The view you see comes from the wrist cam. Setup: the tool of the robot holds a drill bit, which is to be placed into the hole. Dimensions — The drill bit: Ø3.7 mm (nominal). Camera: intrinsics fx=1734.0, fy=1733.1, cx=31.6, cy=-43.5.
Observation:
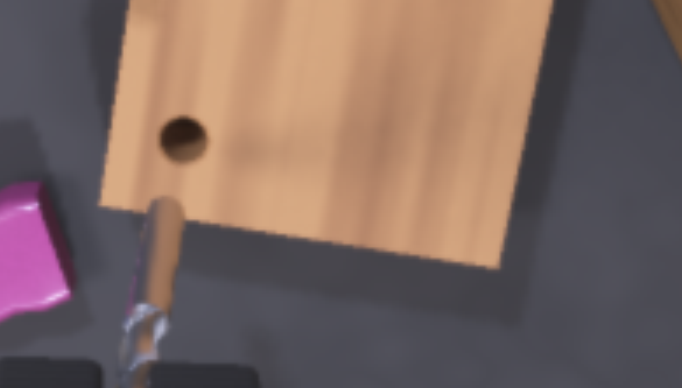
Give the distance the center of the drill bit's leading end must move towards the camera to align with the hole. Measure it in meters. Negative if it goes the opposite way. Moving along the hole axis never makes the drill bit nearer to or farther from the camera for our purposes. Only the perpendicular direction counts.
0.0016
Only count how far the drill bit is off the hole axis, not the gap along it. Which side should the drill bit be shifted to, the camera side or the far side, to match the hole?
The camera side, 1.6 mm.
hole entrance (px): (183, 141)
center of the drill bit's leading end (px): (165, 212)
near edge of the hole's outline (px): (185, 118)
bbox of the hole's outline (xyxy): [160, 118, 207, 163]
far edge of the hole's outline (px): (182, 163)
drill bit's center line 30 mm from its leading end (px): (143, 344)
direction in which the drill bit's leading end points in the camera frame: [0.14, -0.22, 0.97]
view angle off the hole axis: 19°
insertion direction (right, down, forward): [0.10, -0.22, 0.97]
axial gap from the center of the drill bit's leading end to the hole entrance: 0.0176 m
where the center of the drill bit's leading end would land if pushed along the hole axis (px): (169, 154)
